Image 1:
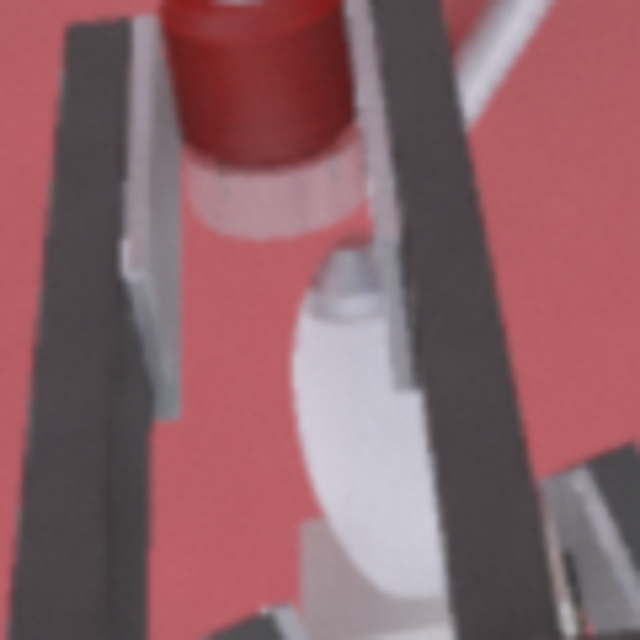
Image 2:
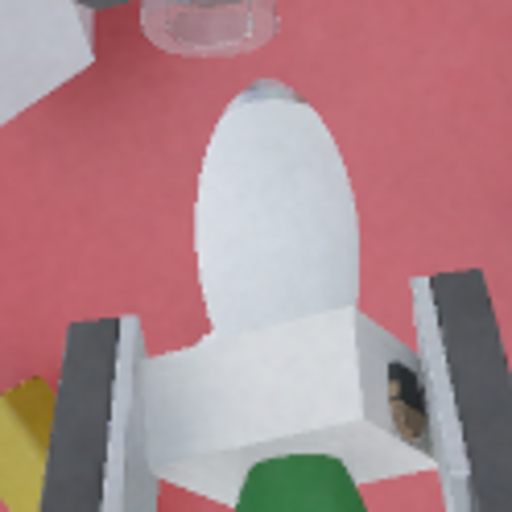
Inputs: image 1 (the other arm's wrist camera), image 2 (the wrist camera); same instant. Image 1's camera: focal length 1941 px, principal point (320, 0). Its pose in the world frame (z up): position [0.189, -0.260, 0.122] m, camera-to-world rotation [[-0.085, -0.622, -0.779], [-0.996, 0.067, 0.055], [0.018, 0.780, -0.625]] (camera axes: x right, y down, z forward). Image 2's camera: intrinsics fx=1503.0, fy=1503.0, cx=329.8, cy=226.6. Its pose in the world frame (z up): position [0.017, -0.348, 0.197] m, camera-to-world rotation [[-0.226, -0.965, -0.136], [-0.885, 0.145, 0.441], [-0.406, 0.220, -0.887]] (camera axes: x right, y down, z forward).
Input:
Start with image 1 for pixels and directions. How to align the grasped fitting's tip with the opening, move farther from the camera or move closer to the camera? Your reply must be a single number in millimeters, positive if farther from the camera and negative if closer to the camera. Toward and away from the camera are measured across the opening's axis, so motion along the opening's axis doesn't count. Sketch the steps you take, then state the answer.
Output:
Image 1: tip at (354, 241), opening at (281, 189)
Image 2: tip at (265, 87), opening at (210, 29)
Let g be the gap along the axis, d the offset away from image 1's camera, and s the offset to the right in image 1
s ≈ 6.8 mm
In image 1 it looks 6.7 mm out along the axis: 0.87 g - 0.49 d + 0.01 s = 6.7
In image 2 it looks 8.3 mm out along the axis: 0.91 g + 0.38 d - 0.18 s = 8.3
Solving: g = 9.3 mm, d = 2.9 mm
Answer: -2.9
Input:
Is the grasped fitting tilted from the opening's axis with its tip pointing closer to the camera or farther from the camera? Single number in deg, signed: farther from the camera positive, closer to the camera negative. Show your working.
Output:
Tip at (354, 241)
50 mm back along its center line: (443, 625)
If it were straight, that would be at (405, 599)
The difference has a component of 34.7 px closer to the camera
At about 5.99 px/mm, that's 34.7 / 5.99 = 5.8 mm
Its tail end leans asin(5.8 / 50) = 7° that way, so its tip points farther from the camera
Answer: +7
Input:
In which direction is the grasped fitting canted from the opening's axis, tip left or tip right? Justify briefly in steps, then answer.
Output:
Tip at (354, 241)
50 mm back along its center line: (443, 625)
If it were straight, that would be at (405, 599)
The difference has a component of 32.9 px right
At about 8.52 px/mm, that's 32.9 / 8.52 = 3.9 mm
Its tail end leans asin(3.9 / 50) = 4° that way, so its tip points left
Answer: Left
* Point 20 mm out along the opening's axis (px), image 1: (306, 348)
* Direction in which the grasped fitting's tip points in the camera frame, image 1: [-0.21, -0.93, -0.30]
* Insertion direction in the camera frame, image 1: [-0.13, -0.90, -0.41]
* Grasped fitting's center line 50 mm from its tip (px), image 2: (292, 431)
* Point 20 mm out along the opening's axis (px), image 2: (215, 162)
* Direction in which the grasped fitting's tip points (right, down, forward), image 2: [-0.09, -0.90, 0.42]
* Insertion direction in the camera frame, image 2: [-0.06, -0.95, 0.30]
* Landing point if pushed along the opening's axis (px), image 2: (262, 26)
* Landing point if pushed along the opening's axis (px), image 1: (343, 167)
